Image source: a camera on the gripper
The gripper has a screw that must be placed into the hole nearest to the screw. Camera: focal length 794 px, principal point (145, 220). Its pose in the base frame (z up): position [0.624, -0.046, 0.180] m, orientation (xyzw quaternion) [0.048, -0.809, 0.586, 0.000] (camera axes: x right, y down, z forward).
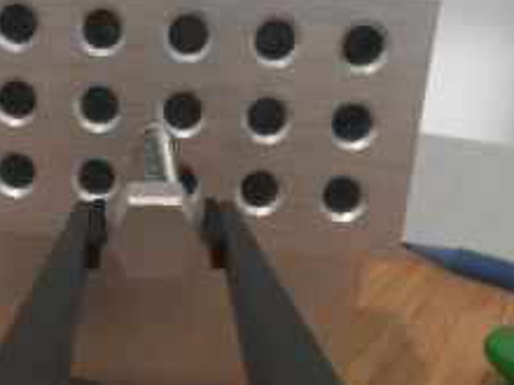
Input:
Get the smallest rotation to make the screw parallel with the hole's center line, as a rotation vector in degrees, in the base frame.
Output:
[5, 0, -4]

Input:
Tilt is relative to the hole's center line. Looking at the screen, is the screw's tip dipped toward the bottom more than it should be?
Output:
No

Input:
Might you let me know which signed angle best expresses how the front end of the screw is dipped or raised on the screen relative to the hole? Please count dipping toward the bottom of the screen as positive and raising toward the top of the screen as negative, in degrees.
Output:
-5°

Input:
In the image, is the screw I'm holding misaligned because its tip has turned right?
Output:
No

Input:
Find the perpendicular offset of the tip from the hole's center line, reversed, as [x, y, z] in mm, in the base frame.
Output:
[-5.7, 0.0, 2.5]

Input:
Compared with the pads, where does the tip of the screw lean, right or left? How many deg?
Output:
right, 1°

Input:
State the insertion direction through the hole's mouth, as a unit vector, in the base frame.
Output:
[0.00, -1.00, 0.00]

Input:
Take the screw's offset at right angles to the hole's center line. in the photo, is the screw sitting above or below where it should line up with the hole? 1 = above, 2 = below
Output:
2

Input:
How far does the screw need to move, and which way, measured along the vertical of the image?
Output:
2.2 mm toward the top
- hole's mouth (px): (182, 112)
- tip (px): (156, 144)
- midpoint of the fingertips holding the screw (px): (154, 211)
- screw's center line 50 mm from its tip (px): (155, 212)
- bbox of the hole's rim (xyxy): [162, 92, 201, 131]
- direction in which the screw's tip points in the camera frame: [0.02, -0.39, 0.92]

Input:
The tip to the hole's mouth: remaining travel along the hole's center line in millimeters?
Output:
Unclear when looking along the axis: about 16 to 43 mm. A look from the side would settle it.
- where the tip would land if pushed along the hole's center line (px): (163, 118)
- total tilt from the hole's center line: 6°
